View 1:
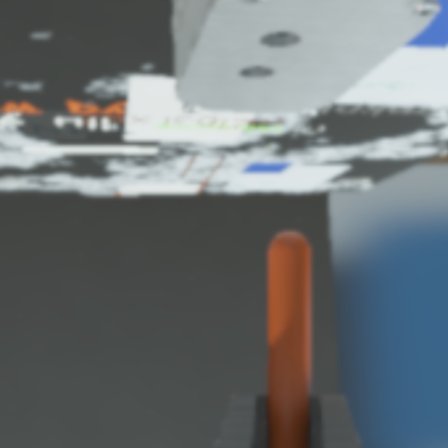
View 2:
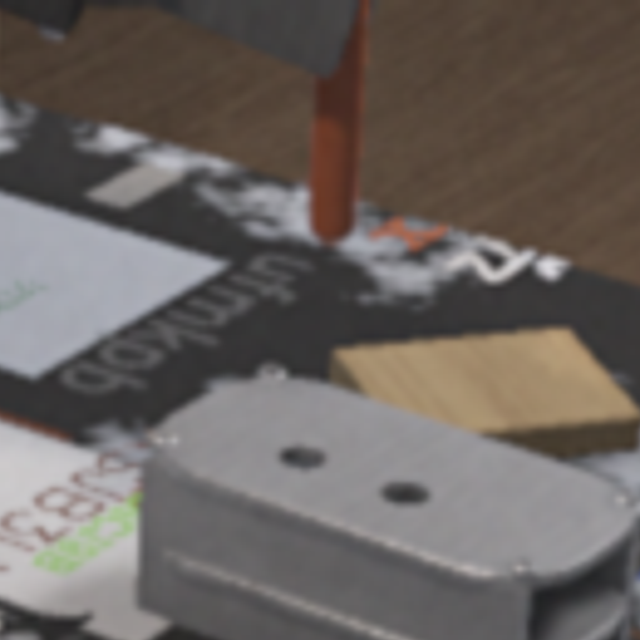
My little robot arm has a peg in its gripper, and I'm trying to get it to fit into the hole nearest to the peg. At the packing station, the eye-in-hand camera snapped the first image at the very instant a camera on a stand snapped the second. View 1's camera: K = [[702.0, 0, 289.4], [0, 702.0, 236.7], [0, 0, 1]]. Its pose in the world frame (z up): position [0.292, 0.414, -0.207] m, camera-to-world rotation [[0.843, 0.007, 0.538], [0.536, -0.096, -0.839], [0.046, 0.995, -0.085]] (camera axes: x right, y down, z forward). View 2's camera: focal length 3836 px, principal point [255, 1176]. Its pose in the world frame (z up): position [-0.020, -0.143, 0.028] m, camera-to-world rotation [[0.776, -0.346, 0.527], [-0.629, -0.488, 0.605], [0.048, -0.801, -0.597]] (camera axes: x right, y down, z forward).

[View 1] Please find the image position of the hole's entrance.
[280, 39]

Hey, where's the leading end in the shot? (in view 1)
[289, 232]

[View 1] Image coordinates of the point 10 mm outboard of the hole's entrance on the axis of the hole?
[282, 88]

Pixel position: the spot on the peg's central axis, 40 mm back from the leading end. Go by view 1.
[288, 436]

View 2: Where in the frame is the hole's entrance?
[302, 457]

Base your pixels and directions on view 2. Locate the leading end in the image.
[331, 242]

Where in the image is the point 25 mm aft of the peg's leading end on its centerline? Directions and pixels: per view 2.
[338, 95]

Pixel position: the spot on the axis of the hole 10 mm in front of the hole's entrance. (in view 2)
[305, 402]

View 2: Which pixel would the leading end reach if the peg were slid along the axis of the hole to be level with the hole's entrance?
[317, 460]

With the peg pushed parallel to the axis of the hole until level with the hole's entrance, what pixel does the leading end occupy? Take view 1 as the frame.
[281, 44]

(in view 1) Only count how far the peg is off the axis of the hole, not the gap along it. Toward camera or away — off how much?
2.6 mm away from the camera.

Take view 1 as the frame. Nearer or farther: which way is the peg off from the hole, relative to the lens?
Farther

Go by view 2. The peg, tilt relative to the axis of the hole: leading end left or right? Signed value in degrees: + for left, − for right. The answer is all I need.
-1
